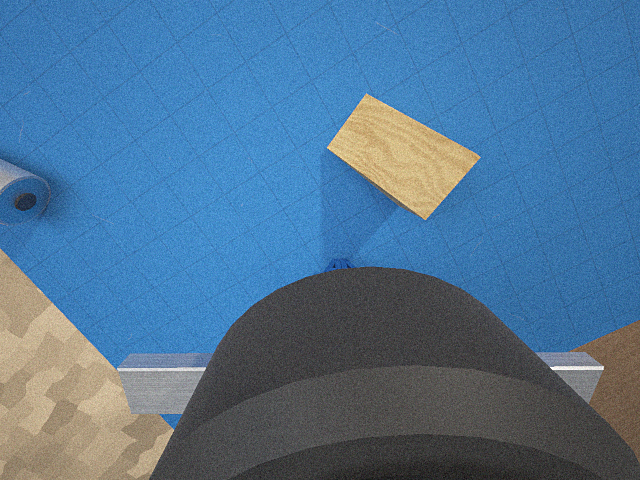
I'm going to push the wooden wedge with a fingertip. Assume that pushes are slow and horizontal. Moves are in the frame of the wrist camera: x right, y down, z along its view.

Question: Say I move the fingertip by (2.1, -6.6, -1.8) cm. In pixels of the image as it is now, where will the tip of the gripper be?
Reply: (388, 127)

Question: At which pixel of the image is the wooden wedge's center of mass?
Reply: (400, 162)

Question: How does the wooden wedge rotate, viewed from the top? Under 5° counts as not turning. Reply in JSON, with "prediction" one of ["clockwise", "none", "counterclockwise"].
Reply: {"prediction": "clockwise"}

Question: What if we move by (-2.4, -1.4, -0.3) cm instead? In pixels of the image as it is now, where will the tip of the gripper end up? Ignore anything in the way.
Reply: (292, 241)
